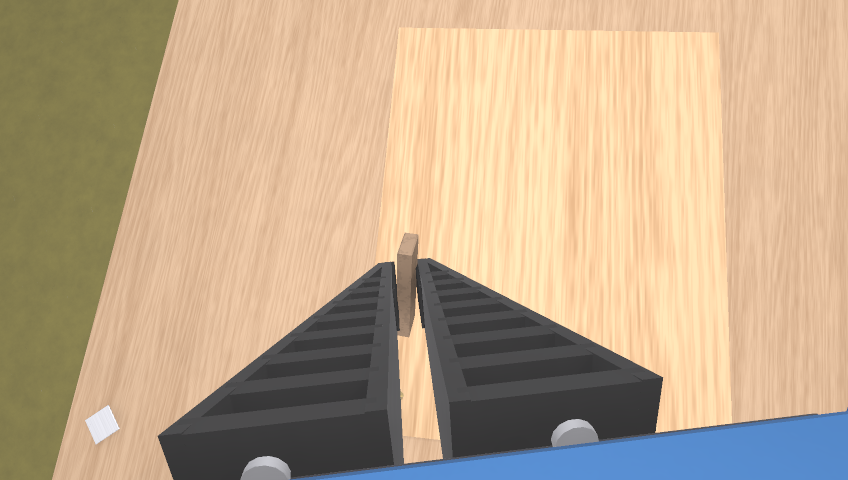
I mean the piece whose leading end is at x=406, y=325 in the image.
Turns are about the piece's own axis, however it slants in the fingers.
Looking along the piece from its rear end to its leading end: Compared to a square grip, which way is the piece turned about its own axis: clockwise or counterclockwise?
clockwise
